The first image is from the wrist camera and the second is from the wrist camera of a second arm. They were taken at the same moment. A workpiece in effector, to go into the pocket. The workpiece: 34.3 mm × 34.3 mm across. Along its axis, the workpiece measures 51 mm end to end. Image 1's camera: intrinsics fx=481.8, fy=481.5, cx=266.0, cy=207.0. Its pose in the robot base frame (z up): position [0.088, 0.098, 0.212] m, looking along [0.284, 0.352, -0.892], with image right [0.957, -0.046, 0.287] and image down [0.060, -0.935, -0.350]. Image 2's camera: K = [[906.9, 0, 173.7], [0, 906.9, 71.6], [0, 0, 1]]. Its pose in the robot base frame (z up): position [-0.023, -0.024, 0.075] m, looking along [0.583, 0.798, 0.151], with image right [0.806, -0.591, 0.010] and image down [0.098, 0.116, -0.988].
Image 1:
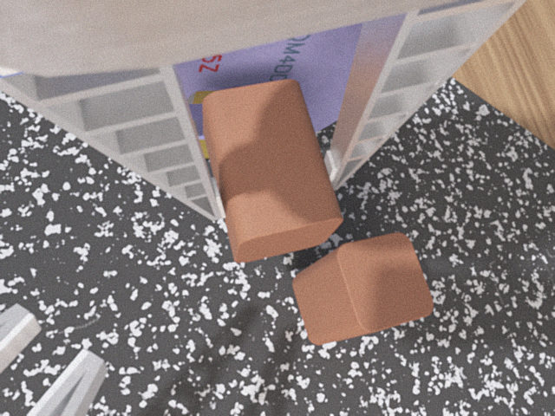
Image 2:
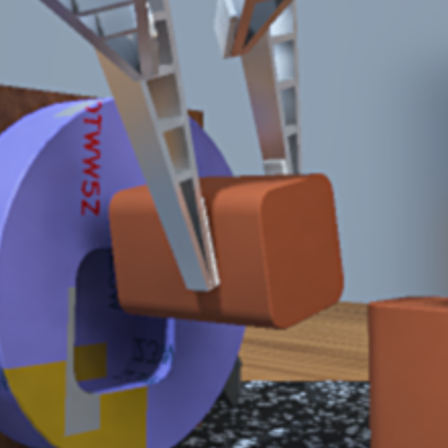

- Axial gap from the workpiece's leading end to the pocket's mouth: 11.4 mm
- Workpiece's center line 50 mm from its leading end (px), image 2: [301, 248]
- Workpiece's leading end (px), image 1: [249, 110]
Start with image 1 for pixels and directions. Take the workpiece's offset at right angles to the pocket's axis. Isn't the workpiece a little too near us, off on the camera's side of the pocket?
Yes
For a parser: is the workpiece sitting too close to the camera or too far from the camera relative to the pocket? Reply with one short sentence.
It is too close to the camera.
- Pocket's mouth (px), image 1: [231, 114]
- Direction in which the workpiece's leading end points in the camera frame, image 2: [-0.75, 0.10, 0.65]
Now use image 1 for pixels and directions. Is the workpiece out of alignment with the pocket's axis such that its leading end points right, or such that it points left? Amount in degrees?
Left, 2 deg
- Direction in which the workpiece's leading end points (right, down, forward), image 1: [-0.25, -0.92, 0.29]
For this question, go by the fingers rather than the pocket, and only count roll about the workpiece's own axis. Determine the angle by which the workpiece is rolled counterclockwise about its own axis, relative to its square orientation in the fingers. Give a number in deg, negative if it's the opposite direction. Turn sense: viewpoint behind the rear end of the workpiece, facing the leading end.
-6
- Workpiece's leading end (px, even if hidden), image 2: [154, 243]
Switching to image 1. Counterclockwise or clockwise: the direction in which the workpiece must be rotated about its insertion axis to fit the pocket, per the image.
clockwise
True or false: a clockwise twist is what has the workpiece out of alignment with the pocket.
False
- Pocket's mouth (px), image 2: [126, 317]
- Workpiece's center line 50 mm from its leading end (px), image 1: [285, 240]
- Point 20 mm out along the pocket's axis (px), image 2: [177, 323]
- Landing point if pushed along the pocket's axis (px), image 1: [242, 83]
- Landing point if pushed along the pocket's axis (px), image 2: [126, 241]
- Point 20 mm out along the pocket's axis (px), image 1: [241, 158]
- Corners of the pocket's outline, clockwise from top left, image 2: [76, 248], [174, 245], [173, 380], [72, 399]
